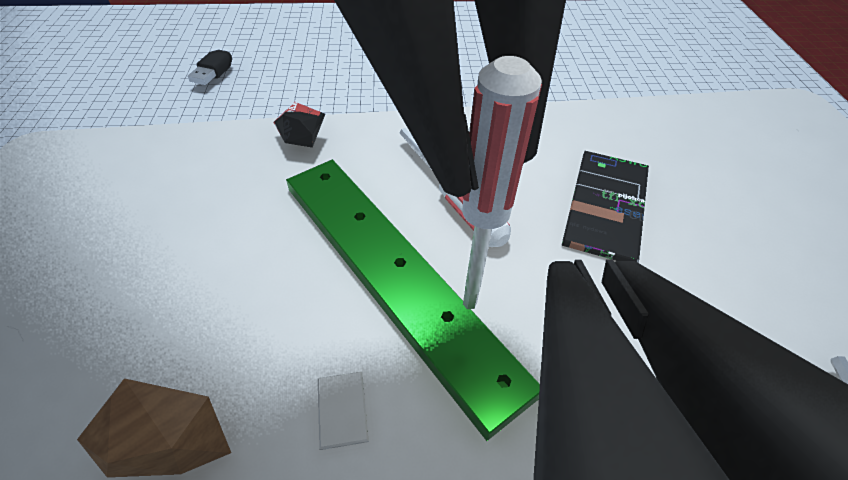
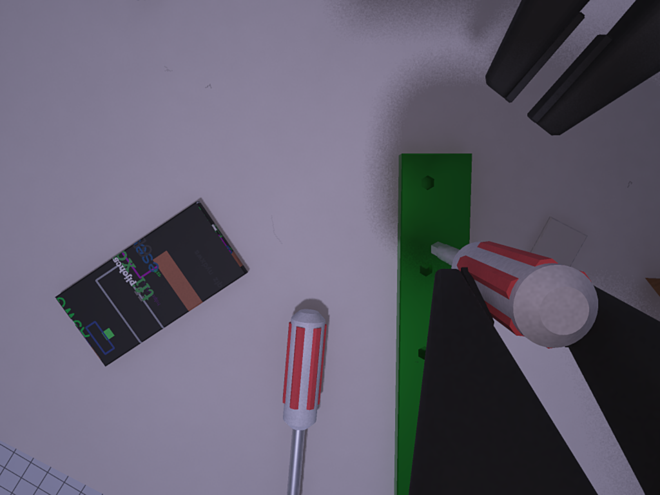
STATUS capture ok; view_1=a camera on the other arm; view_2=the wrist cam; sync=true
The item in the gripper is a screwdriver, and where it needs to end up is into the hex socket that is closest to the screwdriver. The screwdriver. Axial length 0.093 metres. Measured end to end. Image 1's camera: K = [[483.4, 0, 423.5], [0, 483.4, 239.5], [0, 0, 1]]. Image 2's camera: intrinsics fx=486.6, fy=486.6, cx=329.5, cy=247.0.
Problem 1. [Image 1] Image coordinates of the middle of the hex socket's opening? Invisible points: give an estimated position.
[447, 316]
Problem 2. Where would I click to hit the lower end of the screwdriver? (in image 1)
[469, 304]
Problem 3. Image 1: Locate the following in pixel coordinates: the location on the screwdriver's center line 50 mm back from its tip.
[486, 207]
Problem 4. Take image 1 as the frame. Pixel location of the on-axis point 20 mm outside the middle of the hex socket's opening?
[450, 288]
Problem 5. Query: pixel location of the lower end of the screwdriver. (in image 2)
[437, 248]
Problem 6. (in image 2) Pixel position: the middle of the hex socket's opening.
[426, 269]
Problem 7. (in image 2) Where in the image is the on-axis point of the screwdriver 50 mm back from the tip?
[480, 270]
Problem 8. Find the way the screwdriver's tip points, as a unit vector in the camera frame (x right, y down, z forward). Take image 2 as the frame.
[0.01, -0.10, 0.99]
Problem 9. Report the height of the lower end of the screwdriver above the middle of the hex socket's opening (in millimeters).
22.1 mm
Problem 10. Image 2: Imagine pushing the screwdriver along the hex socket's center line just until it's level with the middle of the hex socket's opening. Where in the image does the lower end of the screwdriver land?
[425, 243]
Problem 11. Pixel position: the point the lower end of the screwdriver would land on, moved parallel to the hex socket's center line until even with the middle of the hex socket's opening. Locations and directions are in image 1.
[464, 334]
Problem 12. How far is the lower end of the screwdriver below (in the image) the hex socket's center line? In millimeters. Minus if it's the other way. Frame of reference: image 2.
-10.4
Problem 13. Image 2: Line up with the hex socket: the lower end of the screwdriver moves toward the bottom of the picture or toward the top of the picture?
Down
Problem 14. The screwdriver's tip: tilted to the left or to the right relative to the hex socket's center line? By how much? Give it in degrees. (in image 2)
Right, 1°
